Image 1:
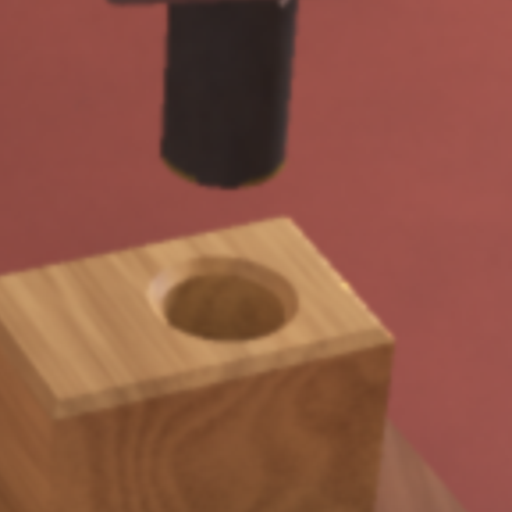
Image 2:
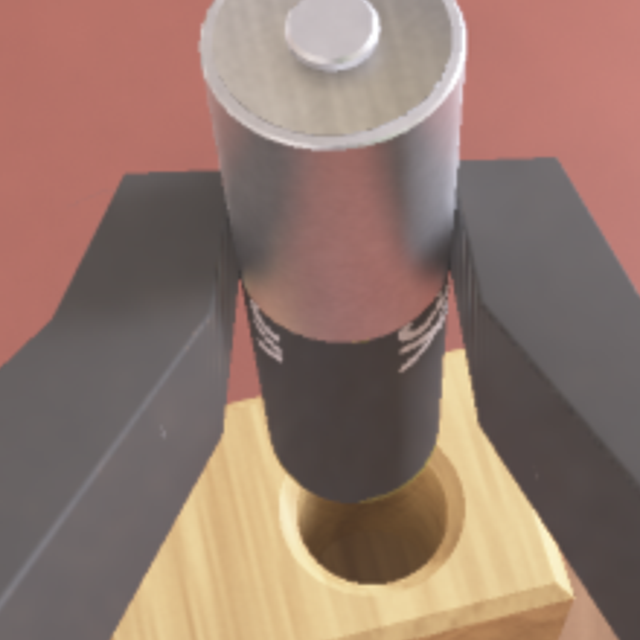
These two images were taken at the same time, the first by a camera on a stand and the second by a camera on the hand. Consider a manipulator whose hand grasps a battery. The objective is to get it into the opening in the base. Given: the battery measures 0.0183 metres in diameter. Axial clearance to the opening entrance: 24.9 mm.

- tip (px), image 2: [353, 424]
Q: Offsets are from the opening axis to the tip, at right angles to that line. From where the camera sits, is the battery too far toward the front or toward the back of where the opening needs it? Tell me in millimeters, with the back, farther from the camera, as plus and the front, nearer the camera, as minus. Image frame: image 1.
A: -1 mm
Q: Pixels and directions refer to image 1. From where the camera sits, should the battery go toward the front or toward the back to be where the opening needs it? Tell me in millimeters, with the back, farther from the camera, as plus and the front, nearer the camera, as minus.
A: +1 mm
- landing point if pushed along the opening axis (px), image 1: [211, 300]
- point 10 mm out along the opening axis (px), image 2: [371, 474]
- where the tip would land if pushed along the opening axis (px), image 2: [356, 508]
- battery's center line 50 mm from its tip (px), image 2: [339, 160]
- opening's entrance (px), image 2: [372, 506]
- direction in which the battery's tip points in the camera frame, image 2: [0.03, 0.47, 0.88]
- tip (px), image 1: [222, 156]
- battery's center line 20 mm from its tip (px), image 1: [230, 34]
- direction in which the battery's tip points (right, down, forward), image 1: [-0.07, 0.78, 0.62]
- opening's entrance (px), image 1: [223, 298]
